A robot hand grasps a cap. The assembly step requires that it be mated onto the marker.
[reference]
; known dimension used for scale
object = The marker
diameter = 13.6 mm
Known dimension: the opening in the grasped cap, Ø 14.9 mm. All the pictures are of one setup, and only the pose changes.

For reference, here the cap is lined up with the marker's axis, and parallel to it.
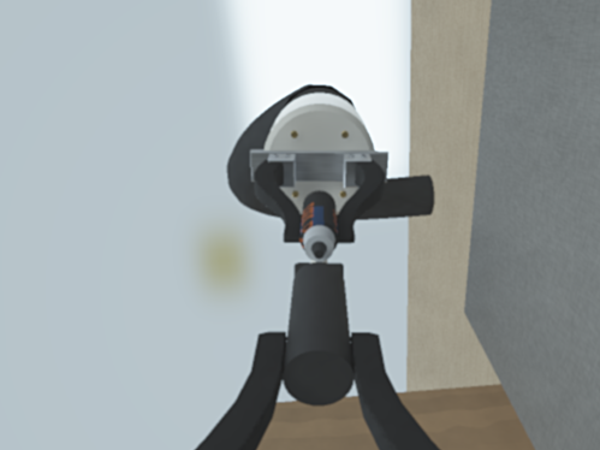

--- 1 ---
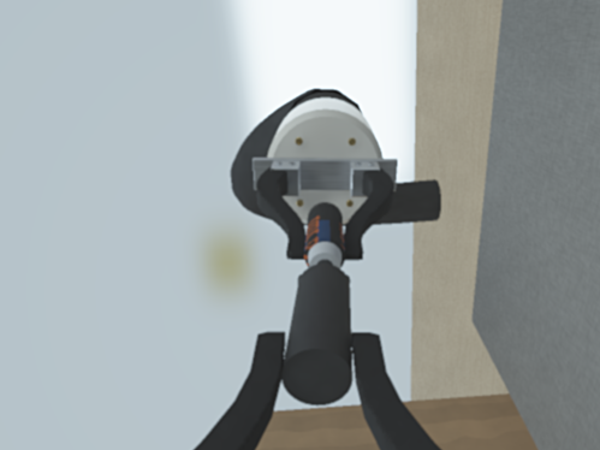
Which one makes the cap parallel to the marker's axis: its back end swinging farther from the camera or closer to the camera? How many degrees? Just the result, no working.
1° farther

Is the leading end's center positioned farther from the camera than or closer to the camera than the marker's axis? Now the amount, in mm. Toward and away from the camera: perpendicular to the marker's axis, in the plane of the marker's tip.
0.2 mm farther
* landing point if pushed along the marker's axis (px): (324, 274)

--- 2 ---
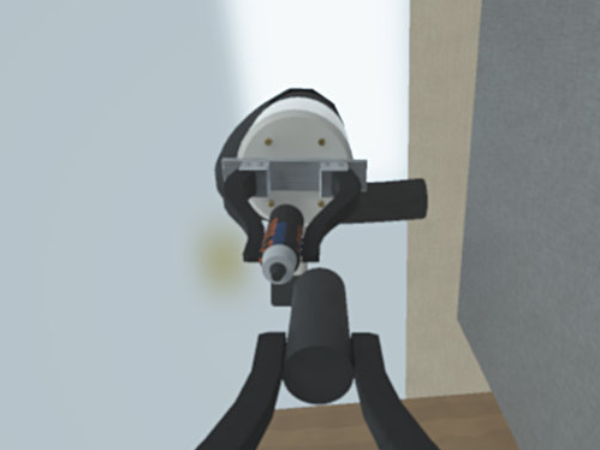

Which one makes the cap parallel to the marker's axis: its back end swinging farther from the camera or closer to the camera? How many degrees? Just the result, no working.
4° farther
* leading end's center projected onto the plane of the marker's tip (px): (319, 280)

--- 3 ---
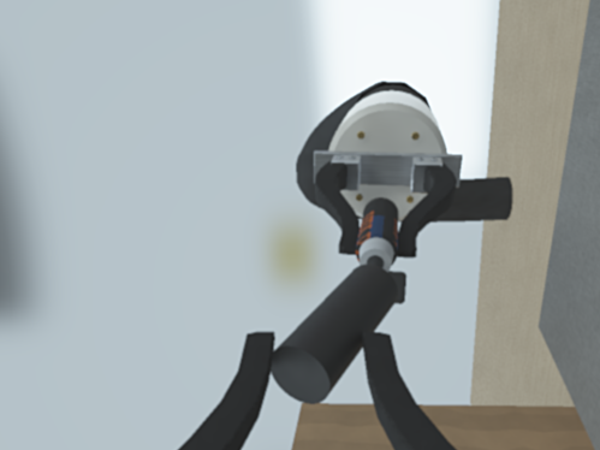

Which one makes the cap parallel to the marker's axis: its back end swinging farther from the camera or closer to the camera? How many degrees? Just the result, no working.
2° closer

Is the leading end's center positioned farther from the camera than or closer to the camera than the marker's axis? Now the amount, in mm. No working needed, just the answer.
0.6 mm farther
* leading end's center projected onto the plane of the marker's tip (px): (374, 271)

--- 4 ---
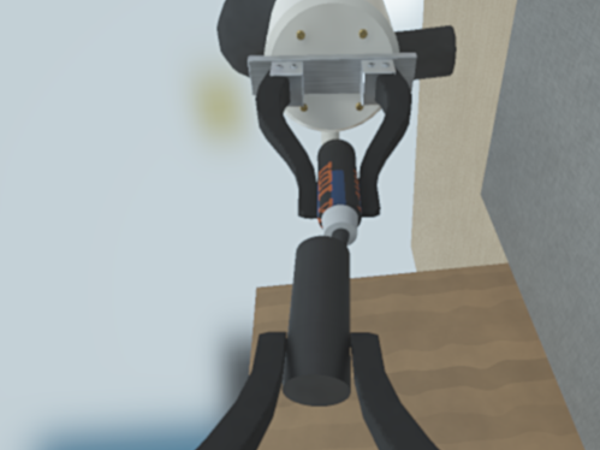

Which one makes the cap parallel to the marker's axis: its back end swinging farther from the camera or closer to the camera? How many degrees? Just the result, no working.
3° closer

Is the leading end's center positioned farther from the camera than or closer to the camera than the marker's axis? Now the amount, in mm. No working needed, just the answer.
2.3 mm closer
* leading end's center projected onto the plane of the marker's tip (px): (322, 242)

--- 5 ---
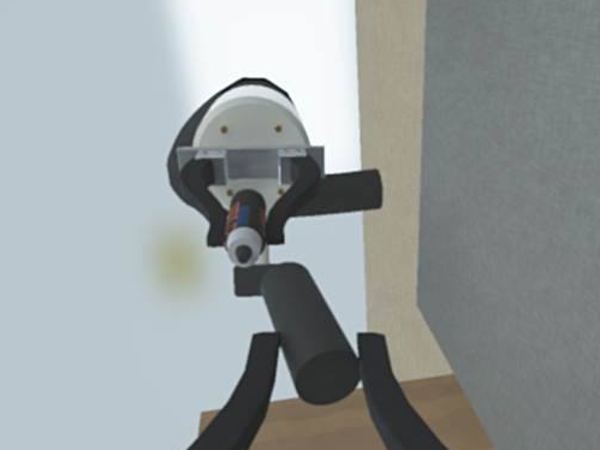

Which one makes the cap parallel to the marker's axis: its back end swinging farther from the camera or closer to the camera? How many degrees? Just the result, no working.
0°

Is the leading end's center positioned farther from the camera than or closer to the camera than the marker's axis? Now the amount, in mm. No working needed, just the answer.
3.4 mm farther
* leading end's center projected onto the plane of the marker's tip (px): (285, 268)

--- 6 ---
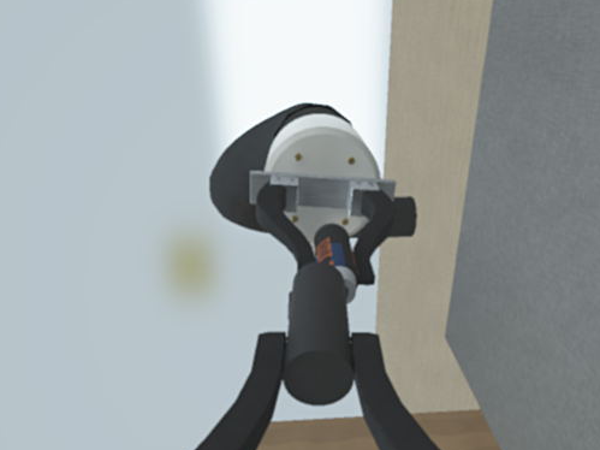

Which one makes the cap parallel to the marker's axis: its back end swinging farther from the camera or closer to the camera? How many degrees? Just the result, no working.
1° closer

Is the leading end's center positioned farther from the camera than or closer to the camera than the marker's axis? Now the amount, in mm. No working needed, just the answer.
8.0 mm closer
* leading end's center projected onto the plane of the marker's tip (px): (318, 283)

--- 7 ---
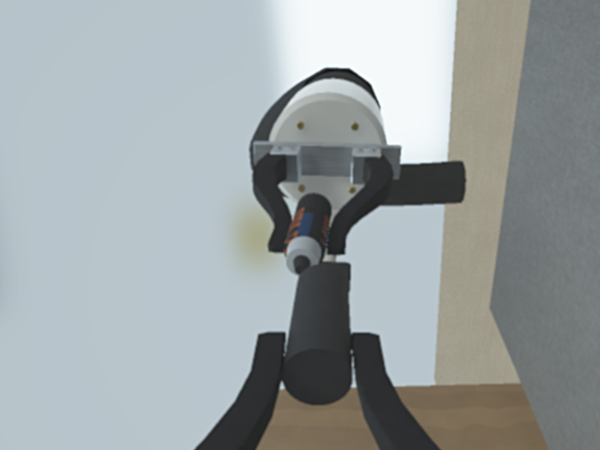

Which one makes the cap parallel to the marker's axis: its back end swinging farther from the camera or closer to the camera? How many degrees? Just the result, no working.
4° farther

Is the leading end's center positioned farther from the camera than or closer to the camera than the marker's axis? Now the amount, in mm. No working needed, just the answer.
0.9 mm farther
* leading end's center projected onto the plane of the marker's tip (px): (324, 277)
